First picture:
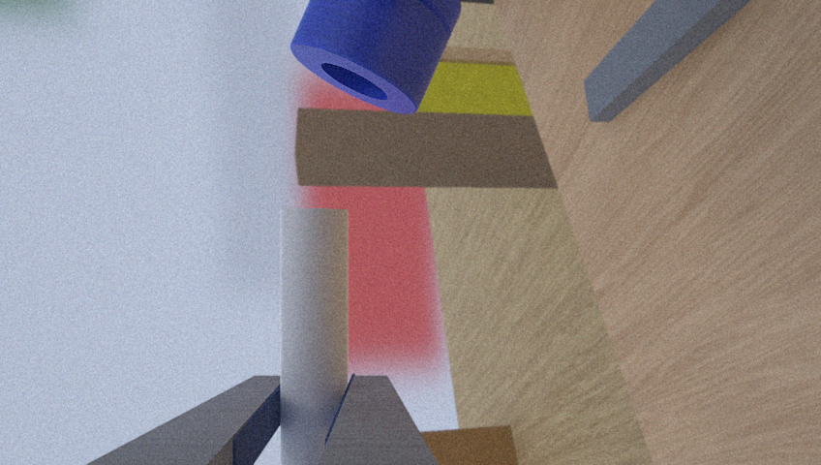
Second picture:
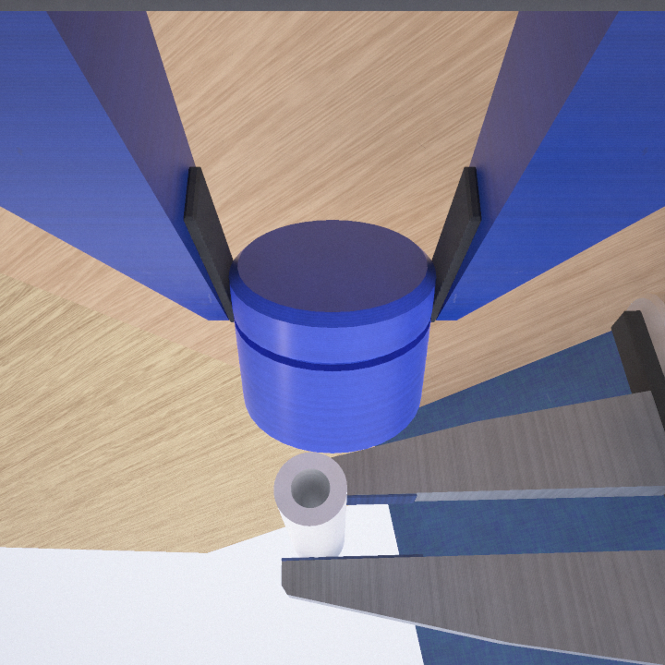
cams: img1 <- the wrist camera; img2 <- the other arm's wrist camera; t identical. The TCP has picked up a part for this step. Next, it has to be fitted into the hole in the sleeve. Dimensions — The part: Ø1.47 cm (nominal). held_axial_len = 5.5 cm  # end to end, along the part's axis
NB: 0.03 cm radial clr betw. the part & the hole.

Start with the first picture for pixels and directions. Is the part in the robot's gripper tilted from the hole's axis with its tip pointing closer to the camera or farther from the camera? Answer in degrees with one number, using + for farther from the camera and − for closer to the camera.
7
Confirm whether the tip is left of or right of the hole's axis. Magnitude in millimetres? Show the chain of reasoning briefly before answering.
Tip at [314, 209], hole at [354, 82]
Gap along the axis ≈ 28.4 mm
Pushed straight in, it lands at [366, 92]
Its miss has a component of 14.8 px right
Scale that way ≈ 4.74 px/mm
Offset = 14.8 / 4.74 = 3.1 mm
Answer: right, 3.1 mm
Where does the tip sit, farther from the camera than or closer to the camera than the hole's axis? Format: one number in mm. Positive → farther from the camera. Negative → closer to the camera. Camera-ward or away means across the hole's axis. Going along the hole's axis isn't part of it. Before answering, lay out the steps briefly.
The first picture: tip at [314, 209], hole at [354, 82]
The second picture: tip at [310, 488], hole at [332, 387]
Let g be the gap along the axis, d the offset away from the first picture's camera, and s the offset to the right in the first picture
s ≈ 3.1 mm
In the first picture it looks 28.5 mm out along the axis: 0.98 g + 0.22 d = 28.5
In the second picture it looks -4.4 mm across the axis (right is positive): -0.97 d - 0.24 s = -4.4
Solving: g = 28.2 mm, d = 3.8 mm
Answer: 3.8
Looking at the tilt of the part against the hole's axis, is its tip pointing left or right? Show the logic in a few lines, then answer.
Tip at [314, 209]
50 mm back along its center line: [314, 434]
If it were straight, that would be at [224, 413]
The difference has a component of 88.4 px right
At about 4.5 px/mm, that's 88.4 / 4.5 = 19.6 mm
Its tail end leans asin(19.6 / 50) = 23° that way, so its tip points left
Answer: left
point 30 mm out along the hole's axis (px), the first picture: [297, 211]
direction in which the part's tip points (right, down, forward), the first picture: [0.00, -1.00, 0.00]
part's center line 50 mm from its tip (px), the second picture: [318, 534]
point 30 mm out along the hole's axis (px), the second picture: [332, 502]
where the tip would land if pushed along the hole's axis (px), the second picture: [306, 379]
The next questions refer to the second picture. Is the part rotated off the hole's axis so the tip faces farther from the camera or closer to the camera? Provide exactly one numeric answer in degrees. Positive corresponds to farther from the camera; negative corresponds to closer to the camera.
-24
